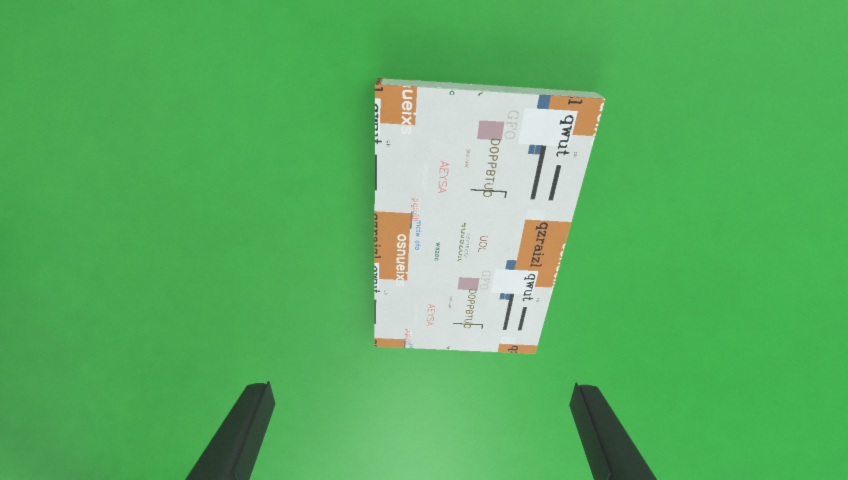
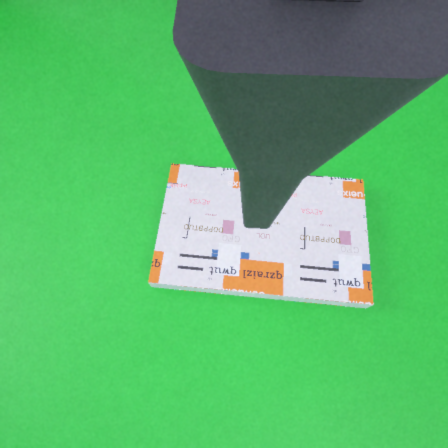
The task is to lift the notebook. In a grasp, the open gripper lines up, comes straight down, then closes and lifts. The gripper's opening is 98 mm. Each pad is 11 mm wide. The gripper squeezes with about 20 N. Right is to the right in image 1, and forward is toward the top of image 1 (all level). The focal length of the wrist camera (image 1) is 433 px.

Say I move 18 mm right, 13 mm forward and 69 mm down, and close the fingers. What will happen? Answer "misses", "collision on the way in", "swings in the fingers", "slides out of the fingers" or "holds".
misses

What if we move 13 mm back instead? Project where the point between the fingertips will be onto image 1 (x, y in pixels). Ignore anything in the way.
(422, 418)

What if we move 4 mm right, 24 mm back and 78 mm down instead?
(431, 299)

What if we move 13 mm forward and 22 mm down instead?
(422, 317)

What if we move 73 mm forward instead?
(421, 190)

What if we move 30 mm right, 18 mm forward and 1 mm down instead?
(518, 350)

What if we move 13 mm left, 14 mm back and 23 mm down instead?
(389, 367)

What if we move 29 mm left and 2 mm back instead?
(333, 397)
